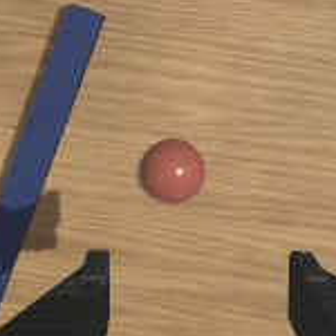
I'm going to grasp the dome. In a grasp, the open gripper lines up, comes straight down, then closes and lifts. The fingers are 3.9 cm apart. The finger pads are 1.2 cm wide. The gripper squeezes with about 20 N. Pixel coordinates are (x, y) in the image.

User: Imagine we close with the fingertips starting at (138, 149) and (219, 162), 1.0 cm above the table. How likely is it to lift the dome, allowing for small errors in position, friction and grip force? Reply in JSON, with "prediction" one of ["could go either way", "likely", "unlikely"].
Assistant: {"prediction": "could go either way"}
